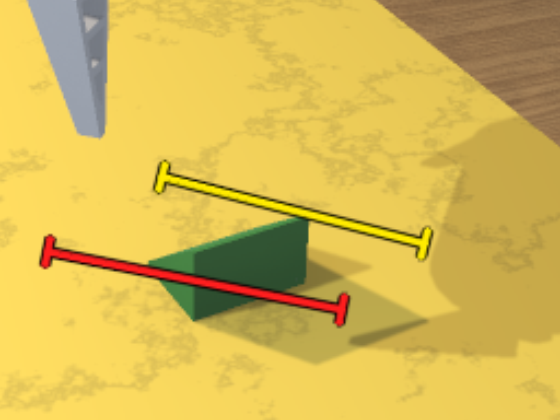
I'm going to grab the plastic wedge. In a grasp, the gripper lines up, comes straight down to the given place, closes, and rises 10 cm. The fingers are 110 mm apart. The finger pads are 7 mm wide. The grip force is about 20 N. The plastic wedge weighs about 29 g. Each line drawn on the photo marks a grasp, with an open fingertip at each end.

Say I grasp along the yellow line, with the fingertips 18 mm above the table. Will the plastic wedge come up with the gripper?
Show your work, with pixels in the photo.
Open fingertips: [161, 177] and [424, 243]
Way in: clear.
Between the pads: nothing. They close 5 mm to the side of it.
Answer: No.
